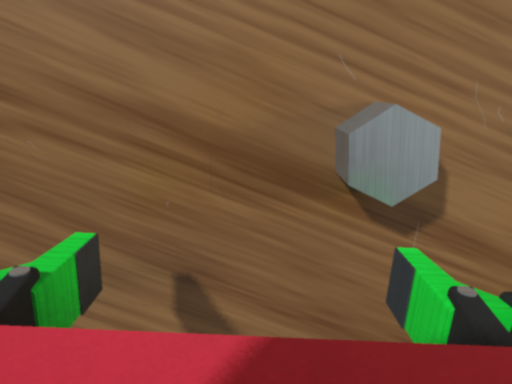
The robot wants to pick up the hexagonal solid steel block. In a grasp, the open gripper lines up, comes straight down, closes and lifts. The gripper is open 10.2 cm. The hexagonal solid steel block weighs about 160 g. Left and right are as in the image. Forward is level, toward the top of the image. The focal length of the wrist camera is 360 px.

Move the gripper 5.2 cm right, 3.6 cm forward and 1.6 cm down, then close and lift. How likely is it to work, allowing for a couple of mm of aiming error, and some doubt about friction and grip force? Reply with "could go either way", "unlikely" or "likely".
likely

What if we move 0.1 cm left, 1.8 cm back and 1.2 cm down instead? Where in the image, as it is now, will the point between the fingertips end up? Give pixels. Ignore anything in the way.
[245, 294]
